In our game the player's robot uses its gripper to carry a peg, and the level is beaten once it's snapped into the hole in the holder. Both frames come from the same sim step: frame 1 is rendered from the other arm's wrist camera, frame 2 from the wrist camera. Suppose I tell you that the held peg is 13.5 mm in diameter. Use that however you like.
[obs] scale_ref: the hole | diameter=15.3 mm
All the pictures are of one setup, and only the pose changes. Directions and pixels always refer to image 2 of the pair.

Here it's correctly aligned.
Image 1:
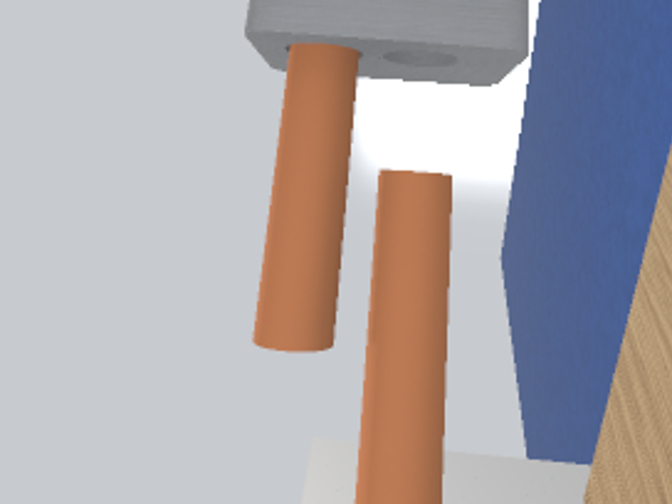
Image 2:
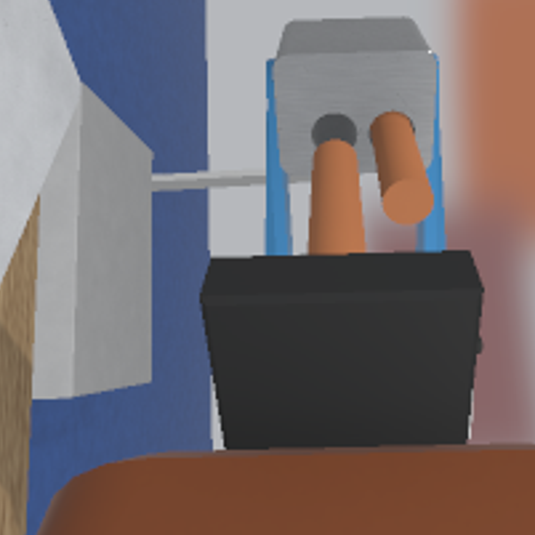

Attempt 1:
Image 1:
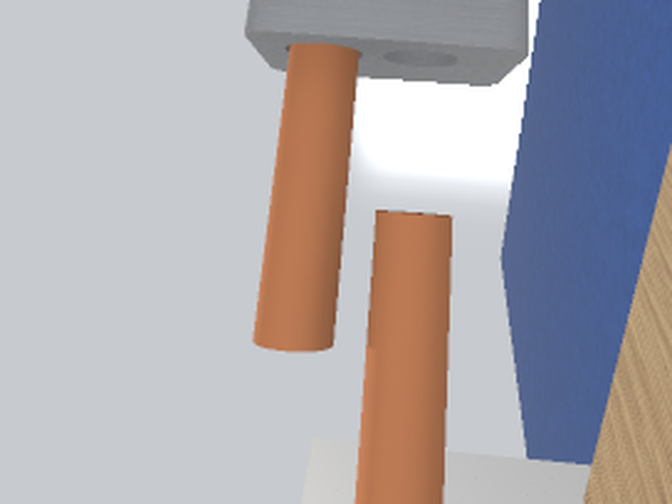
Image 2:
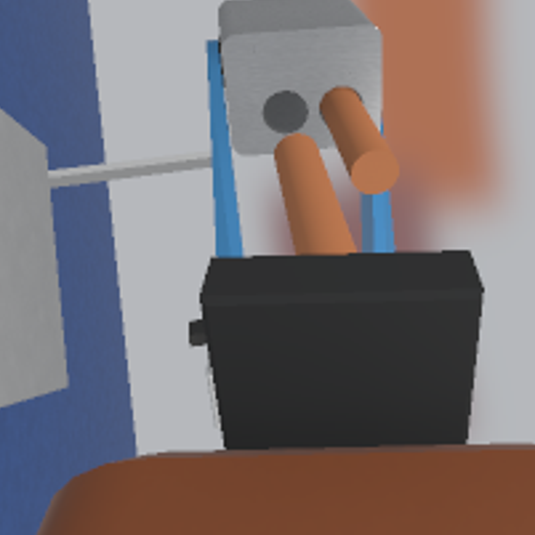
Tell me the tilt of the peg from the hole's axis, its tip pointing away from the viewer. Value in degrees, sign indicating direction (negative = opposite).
0
